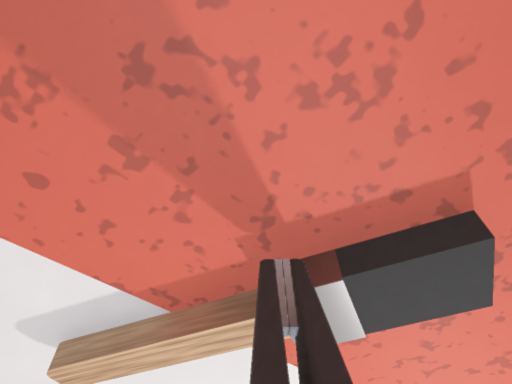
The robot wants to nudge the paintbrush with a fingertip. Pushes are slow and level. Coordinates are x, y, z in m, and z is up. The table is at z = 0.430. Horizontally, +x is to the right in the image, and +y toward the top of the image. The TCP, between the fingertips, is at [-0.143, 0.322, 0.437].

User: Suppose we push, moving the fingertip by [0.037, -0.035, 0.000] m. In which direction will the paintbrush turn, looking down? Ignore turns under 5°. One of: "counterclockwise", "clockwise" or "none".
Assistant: clockwise
